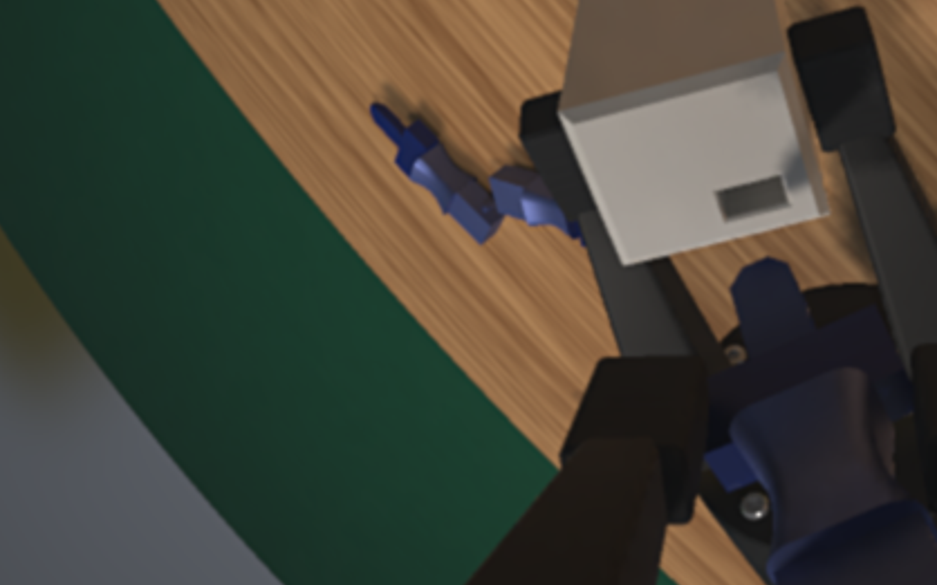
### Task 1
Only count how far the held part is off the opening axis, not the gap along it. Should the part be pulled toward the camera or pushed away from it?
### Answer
pulled
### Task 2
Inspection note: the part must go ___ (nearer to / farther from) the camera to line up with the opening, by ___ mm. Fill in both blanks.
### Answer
Nearer to, 4.2 mm
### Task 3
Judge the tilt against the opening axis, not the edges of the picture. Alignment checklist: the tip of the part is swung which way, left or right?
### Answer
left
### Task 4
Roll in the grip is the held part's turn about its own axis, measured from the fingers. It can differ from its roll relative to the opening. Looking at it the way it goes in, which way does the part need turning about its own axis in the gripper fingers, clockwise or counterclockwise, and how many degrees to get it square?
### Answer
17° clockwise
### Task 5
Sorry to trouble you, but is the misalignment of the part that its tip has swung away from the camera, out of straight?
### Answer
Yes
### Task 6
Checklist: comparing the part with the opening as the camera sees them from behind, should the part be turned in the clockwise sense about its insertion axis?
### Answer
Yes
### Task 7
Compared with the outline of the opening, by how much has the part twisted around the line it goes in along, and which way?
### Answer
Anticlockwise, 7°.
